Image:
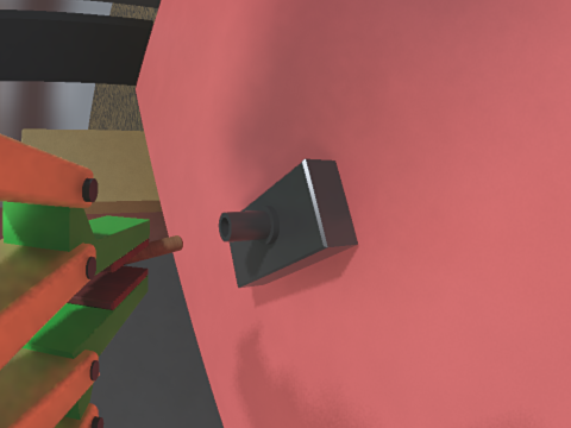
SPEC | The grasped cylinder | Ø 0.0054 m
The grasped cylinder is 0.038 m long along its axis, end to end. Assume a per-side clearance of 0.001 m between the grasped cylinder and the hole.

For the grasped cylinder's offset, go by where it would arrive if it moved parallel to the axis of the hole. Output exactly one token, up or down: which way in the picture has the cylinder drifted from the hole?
down
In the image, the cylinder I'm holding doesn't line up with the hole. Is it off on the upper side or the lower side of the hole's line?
lower
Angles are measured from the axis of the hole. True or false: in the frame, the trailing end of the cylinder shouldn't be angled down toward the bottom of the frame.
True
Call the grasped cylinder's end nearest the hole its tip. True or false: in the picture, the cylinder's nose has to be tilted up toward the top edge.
False
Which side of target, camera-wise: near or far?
Near.
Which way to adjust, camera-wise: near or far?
Far.
